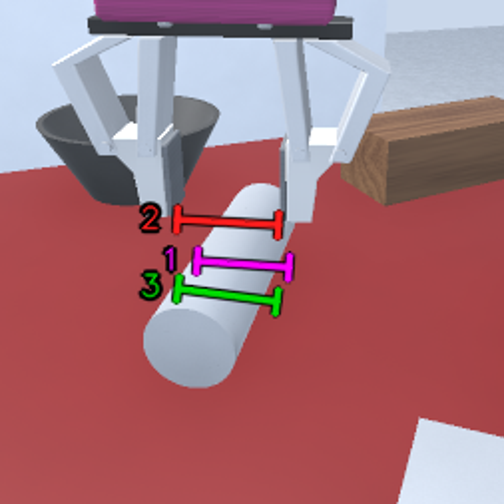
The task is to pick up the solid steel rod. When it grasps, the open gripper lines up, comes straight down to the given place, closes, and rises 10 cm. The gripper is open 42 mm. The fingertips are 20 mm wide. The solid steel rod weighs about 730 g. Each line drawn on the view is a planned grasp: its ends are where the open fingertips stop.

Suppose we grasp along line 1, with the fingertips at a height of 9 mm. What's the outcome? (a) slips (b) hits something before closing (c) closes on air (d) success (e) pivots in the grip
d
